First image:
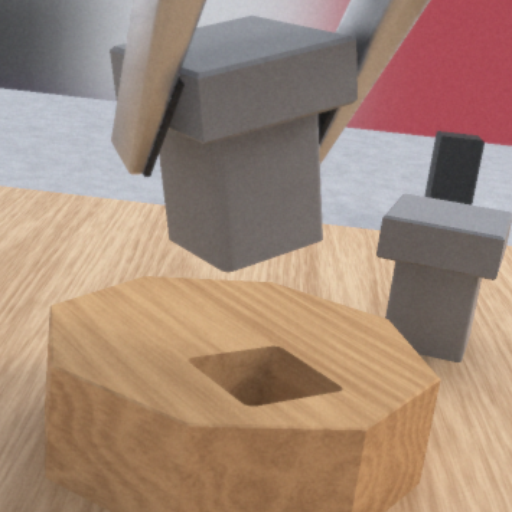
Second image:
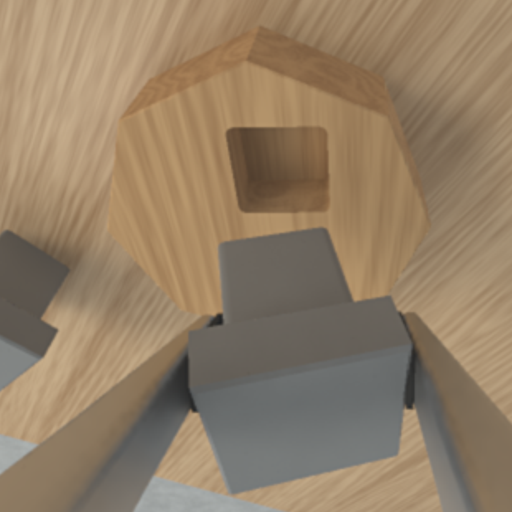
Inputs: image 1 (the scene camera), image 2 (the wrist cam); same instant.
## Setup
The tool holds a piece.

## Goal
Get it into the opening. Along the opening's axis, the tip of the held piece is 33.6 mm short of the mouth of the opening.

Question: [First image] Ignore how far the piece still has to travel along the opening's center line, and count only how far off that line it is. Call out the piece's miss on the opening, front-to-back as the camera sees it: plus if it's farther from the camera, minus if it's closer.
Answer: +12 mm

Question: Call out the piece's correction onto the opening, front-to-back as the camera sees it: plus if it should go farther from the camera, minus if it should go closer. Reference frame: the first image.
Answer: -12 mm

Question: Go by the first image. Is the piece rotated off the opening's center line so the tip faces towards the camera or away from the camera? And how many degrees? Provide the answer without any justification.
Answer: Away, 8°

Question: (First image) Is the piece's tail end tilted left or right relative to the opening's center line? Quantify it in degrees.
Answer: Left, 11°

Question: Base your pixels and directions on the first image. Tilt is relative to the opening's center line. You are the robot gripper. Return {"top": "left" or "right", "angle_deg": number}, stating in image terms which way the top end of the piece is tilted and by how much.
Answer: {"top": "left", "angle_deg": 11}
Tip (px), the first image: (244, 238)
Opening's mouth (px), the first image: (264, 374)
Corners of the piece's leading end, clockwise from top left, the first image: (165, 237), (260, 207), (327, 239), (226, 274)
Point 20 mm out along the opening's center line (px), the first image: (273, 304)
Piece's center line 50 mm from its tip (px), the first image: (229, 52)
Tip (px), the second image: (279, 276)
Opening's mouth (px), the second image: (280, 172)
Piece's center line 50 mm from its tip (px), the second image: (309, 419)
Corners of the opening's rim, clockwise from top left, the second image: (224, 127), (327, 126), (330, 212), (239, 213)
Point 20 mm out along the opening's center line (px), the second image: (274, 207)
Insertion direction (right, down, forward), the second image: [-0.01, -0.67, 0.74]
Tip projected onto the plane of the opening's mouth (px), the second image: (287, 211)
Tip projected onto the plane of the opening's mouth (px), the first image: (230, 352)
